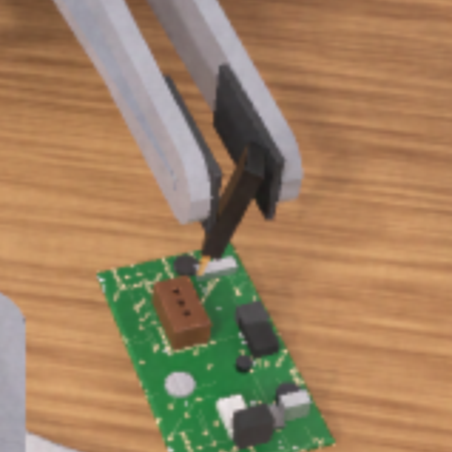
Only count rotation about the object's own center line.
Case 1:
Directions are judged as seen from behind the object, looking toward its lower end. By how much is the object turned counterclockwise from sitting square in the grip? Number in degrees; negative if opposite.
-30
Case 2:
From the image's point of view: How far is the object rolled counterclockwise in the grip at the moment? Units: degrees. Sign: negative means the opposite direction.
-30
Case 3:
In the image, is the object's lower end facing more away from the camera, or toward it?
away
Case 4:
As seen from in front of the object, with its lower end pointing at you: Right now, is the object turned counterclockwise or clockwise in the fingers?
counterclockwise
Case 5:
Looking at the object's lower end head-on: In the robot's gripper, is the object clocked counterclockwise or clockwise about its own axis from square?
counterclockwise
